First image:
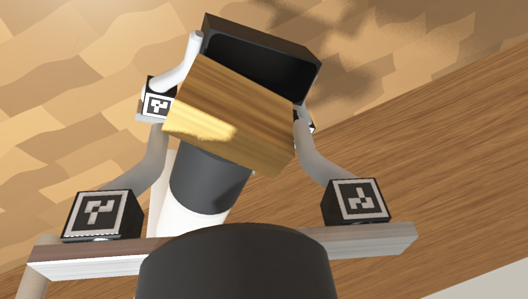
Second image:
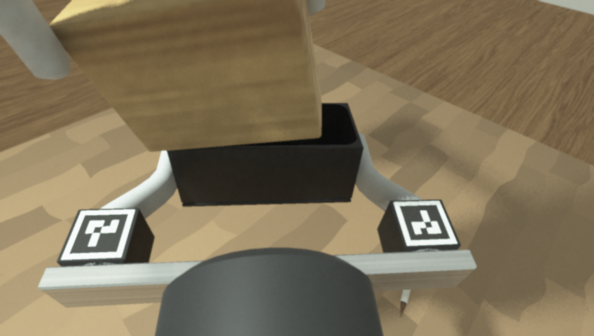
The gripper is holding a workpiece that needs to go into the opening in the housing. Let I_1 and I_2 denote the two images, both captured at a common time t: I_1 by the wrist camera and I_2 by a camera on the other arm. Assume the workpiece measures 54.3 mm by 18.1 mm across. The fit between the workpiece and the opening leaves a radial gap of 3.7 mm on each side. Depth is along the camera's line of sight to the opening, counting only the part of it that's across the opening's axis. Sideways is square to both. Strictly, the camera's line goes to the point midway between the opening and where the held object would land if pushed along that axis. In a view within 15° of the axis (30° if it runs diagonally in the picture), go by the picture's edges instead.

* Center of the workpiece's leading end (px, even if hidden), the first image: [240, 92]
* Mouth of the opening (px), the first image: [261, 72]
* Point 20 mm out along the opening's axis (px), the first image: [270, 88]
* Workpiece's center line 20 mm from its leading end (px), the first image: [235, 114]
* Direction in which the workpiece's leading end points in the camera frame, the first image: [0.04, -0.67, 0.74]
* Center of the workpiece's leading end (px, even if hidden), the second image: [235, 124]
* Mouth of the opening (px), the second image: [267, 123]
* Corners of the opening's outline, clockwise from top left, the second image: [184, 104], [345, 104], [359, 144], [170, 146]
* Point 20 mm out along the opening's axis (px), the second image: [266, 70]
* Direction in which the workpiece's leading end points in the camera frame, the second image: [0.18, 0.60, 0.78]
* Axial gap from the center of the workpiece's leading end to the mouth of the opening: 7.3 mm
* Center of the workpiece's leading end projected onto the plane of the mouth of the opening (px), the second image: [237, 142]
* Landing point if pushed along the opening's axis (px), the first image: [237, 85]

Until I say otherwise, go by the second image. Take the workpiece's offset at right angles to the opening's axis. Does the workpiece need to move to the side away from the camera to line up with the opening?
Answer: Yes

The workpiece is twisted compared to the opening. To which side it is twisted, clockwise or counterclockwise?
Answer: Clockwise

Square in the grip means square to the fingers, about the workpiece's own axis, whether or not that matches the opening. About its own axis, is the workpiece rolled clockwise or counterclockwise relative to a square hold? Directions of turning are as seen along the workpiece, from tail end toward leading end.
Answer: Clockwise

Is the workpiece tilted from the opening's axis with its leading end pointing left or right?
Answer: Right

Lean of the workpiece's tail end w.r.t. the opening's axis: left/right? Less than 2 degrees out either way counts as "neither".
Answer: Left

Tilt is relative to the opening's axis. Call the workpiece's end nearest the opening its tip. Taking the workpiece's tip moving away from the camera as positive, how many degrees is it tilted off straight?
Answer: 8°

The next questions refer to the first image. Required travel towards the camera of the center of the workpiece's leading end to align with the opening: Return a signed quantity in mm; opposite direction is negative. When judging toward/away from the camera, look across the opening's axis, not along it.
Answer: 1.4
